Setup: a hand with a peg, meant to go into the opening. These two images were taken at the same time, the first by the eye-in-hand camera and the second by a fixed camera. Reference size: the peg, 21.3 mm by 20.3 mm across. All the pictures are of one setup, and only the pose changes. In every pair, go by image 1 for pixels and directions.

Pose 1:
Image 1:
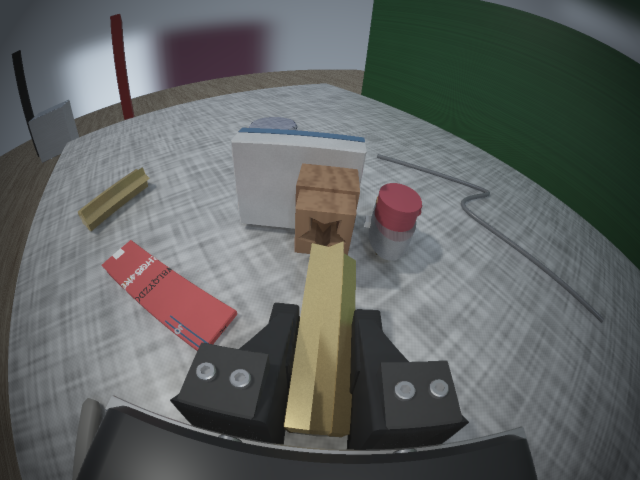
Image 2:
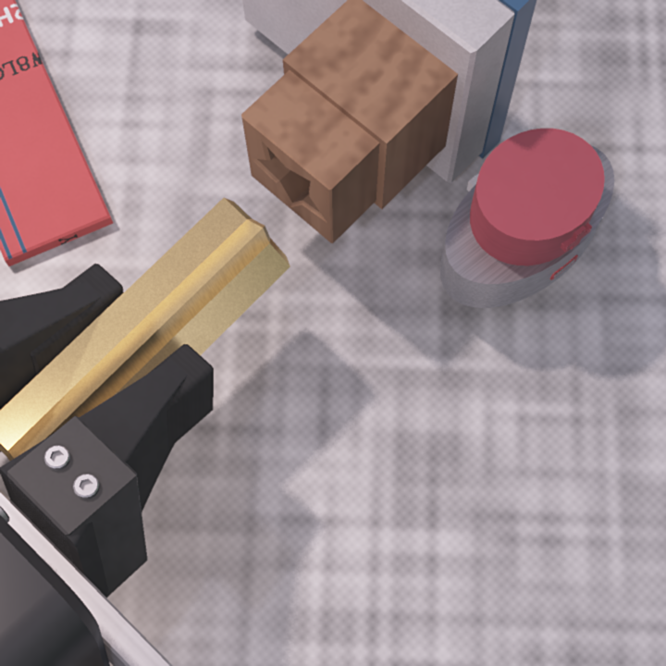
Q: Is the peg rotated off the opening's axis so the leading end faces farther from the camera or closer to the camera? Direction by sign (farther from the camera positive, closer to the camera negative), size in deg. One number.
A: -3

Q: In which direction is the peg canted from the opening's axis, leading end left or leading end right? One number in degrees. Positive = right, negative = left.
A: +1

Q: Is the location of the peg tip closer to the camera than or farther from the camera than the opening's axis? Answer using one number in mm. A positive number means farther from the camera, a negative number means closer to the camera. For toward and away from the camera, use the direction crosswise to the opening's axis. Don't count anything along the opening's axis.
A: -1.6
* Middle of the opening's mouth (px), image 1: [323, 235]

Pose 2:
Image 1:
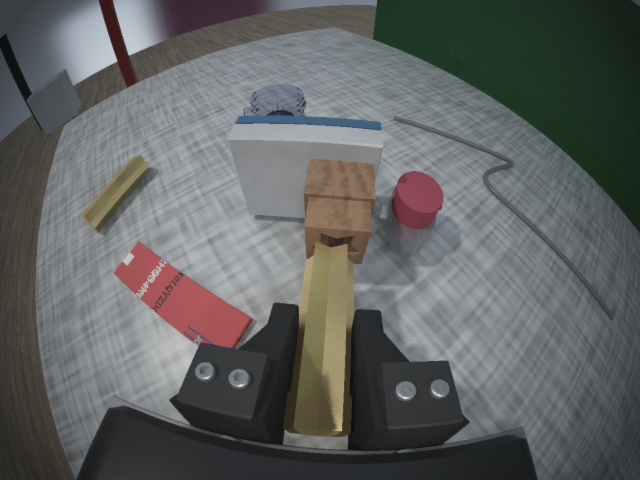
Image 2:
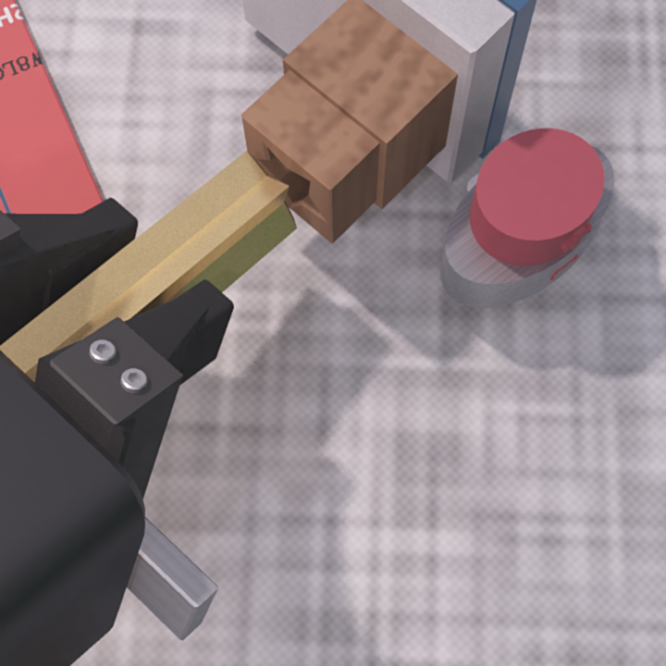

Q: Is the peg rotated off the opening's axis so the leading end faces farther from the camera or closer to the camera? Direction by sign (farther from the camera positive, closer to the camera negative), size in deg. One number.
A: +11

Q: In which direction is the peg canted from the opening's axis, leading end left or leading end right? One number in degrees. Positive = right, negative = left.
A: -1

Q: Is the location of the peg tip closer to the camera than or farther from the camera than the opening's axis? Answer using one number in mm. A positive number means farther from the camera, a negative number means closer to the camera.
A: -0.2
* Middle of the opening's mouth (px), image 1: [335, 247]

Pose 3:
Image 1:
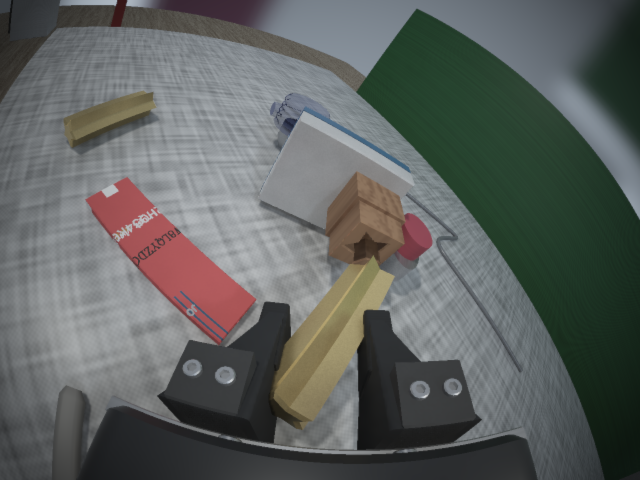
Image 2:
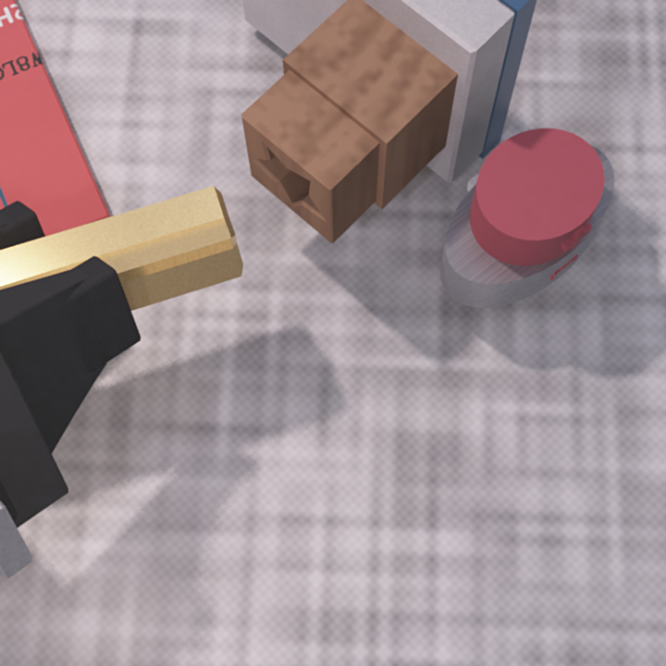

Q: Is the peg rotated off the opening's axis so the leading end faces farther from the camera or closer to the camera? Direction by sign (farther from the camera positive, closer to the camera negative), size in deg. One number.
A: +19

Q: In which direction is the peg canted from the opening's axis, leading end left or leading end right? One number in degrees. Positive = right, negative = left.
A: +22

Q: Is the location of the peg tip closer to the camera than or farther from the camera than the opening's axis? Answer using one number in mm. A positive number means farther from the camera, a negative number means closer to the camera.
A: -3.0
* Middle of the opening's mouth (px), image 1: [366, 250]

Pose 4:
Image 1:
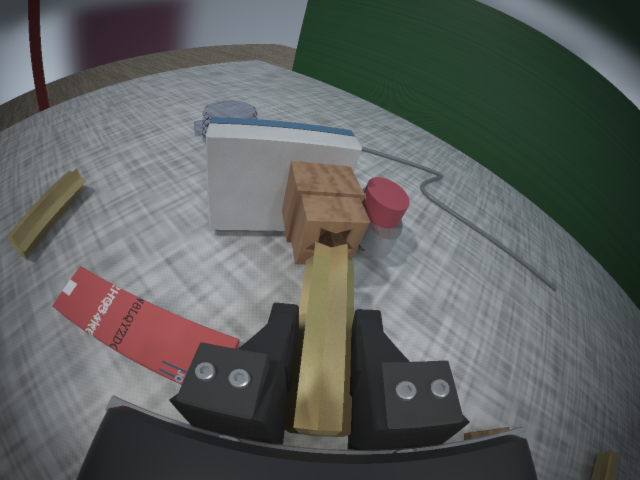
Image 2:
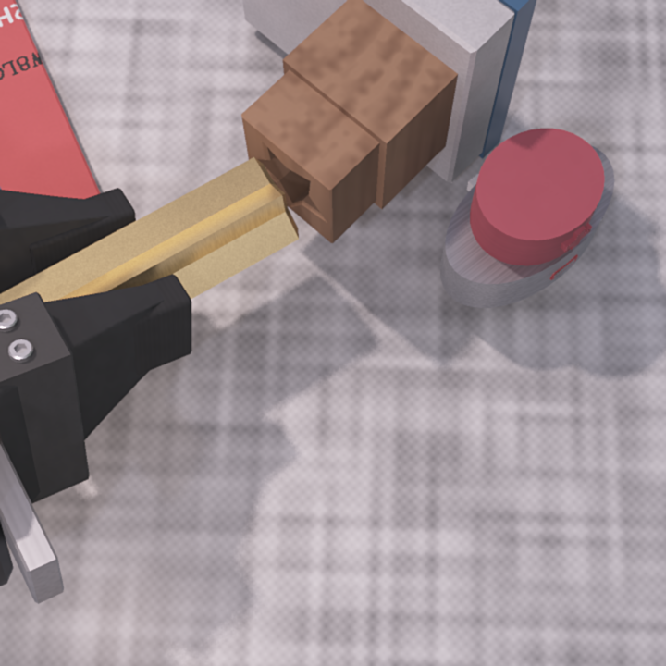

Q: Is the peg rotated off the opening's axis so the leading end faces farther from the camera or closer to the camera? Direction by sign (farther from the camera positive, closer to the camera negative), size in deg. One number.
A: +7

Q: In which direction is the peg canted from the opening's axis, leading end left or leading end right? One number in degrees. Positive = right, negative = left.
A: +14

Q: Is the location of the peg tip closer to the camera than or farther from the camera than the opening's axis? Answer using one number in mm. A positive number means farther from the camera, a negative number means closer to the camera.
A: +2.9
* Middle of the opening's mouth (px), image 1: [331, 244]

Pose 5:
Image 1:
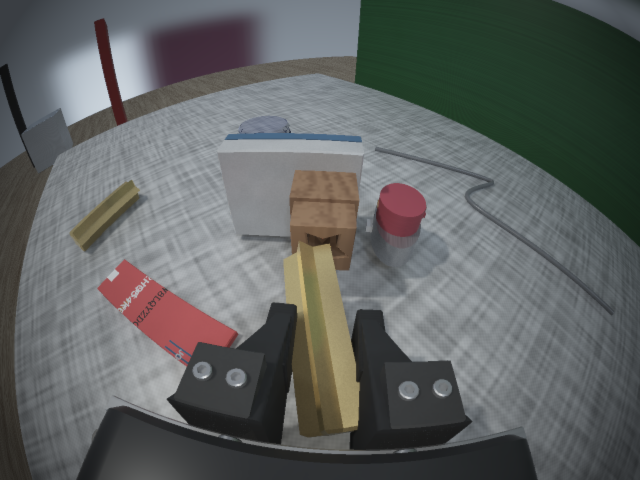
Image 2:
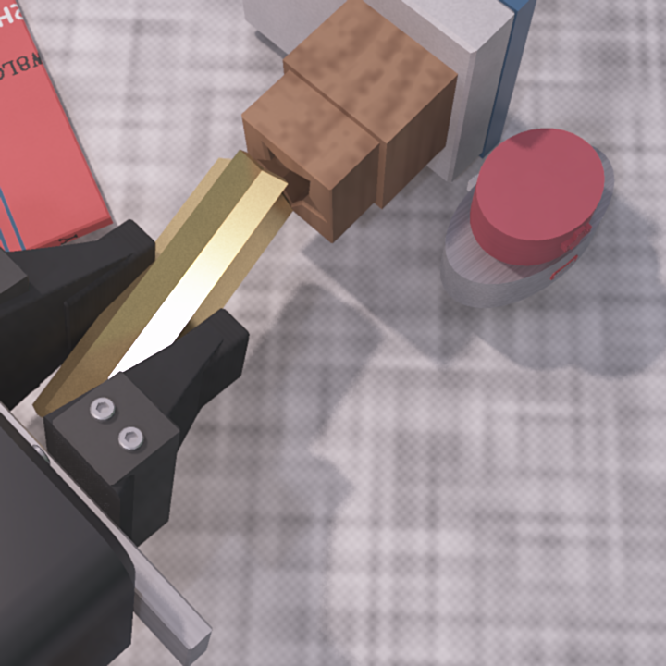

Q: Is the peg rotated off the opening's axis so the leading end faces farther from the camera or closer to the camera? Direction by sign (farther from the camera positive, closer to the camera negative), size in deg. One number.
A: 0

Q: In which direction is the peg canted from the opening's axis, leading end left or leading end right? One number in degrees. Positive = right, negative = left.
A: -10
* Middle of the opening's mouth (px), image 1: [322, 250]
